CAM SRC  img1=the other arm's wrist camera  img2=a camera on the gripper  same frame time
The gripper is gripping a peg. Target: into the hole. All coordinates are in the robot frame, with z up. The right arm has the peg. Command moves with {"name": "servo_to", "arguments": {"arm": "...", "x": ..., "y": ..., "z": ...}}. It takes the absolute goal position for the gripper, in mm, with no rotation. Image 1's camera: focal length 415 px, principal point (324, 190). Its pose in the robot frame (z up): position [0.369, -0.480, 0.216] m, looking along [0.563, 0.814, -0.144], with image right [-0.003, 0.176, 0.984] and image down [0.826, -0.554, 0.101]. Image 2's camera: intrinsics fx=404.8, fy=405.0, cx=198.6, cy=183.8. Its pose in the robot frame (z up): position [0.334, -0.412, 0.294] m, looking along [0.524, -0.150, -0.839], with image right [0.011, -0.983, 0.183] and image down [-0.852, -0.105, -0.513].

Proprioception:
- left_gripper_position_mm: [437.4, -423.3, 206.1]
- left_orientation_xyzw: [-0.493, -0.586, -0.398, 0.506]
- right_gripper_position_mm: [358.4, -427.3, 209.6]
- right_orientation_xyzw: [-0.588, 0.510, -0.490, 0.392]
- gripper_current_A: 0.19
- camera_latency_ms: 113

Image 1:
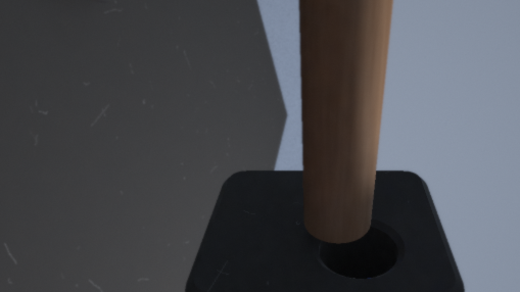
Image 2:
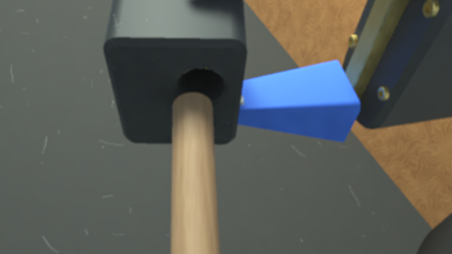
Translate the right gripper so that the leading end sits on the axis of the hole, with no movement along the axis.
{"name": "servo_to", "arguments": {"arm": "right", "x": 358.4, "y": -429.0, "z": 213.5}}
